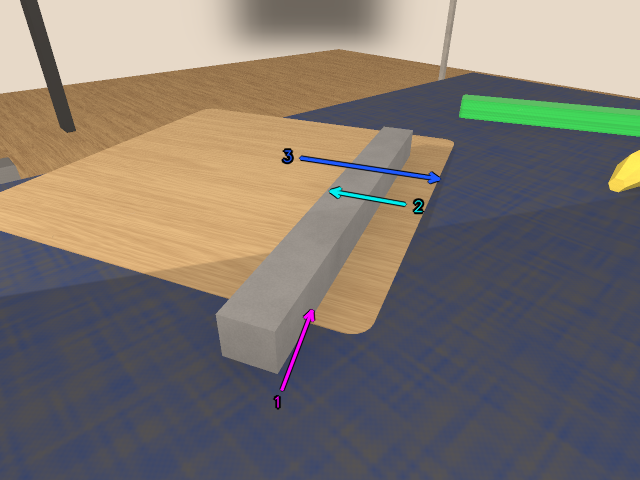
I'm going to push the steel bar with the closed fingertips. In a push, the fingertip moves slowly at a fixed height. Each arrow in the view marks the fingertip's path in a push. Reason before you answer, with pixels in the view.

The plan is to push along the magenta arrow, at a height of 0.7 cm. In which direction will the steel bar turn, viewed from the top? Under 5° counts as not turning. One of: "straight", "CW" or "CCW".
Center of mass: (350, 203)
Path: (282, 389) to (311, 311)
The line of the push goes through the center of mass.
That leaves almost no lever to turn it.
Answer: straight
